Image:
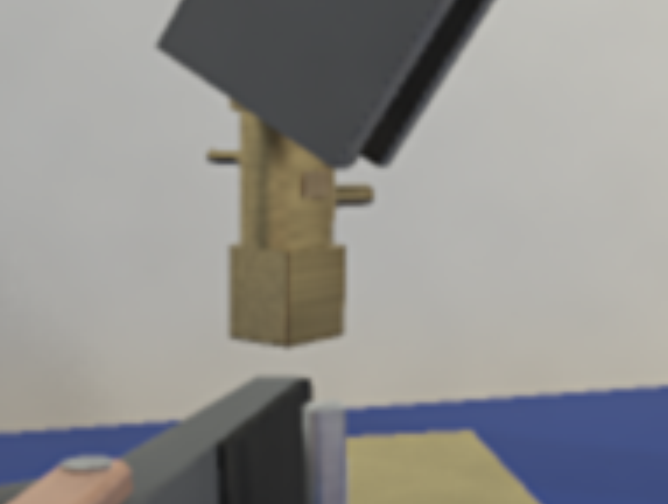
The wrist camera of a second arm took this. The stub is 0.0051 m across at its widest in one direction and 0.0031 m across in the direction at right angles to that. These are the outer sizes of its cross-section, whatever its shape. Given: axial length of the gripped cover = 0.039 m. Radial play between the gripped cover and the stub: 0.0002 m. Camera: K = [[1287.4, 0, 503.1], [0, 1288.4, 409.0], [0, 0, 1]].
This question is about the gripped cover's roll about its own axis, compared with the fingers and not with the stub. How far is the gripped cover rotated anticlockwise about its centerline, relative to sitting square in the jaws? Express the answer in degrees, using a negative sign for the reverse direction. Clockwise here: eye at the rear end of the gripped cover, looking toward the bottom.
-23.7
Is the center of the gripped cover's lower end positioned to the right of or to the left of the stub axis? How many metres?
Left, 0.0039 m
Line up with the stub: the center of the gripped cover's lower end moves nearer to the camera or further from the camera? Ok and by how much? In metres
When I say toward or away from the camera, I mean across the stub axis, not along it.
Nearer, 0.0046 m
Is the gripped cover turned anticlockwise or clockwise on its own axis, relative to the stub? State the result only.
Anticlockwise
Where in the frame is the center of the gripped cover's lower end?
(287, 337)
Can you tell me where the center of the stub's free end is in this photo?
(324, 402)
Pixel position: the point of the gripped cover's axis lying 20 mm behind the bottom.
(288, 157)
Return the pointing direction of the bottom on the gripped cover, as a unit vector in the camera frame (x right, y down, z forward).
[-0.04, 0.97, 0.23]
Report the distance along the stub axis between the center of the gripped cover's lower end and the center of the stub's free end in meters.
0.0066 m
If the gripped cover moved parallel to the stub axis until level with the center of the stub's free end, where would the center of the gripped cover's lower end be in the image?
(289, 394)
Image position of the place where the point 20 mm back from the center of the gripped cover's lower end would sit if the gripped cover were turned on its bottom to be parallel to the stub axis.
(282, 157)
